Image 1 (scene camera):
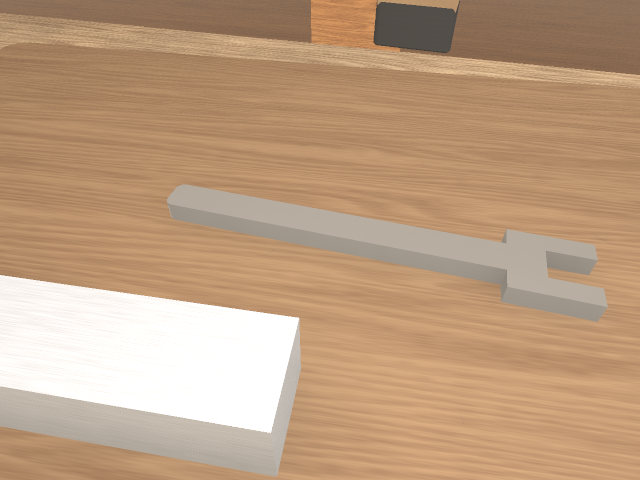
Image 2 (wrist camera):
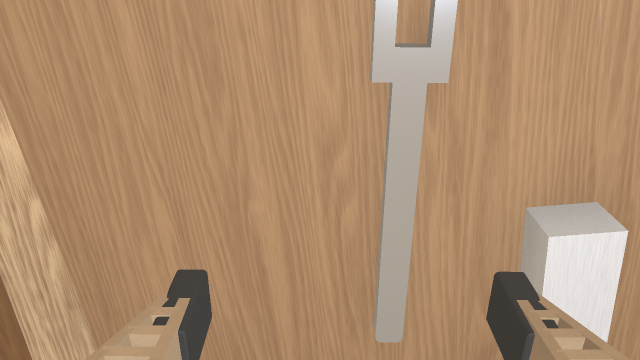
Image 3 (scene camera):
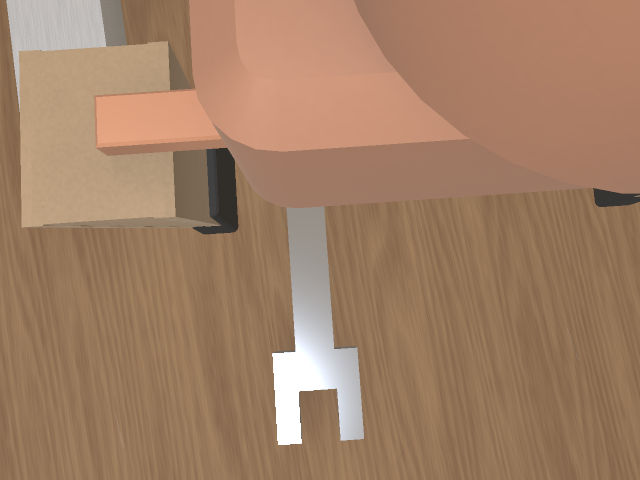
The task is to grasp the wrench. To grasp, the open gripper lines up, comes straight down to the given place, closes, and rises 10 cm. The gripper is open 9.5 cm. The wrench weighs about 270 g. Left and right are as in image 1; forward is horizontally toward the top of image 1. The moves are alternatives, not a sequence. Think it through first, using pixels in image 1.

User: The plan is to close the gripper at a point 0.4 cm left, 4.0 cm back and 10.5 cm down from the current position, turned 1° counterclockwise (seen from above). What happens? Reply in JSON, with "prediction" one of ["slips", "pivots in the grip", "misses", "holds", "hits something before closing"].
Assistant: Open fingertips: [380, 360] and [408, 205]
Their height above the table: -0.3 cm
Way in: a finger hits the table at [403, 384].
Answer: {"prediction": "hits something before closing"}

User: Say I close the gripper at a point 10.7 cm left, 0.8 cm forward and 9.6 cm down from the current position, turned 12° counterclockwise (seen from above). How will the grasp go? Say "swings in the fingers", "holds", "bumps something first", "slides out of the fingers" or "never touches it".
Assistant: Open fingertips: [155, 253] and [207, 137]
Their height above the table: 0.5 cm
Way in: clear.
The fingers overlap it by 0.4 cm from their tips.
Width at the pads: 1.7 cm
Once gripped, the pads press on it about 10° from head-on.
Weight: about 270 g
Center of mass: [387, 241], 10.1 cm horizontally from the middle of where it's gripped
That's more twist than the pads can resist.
Answer: swings in the fingers
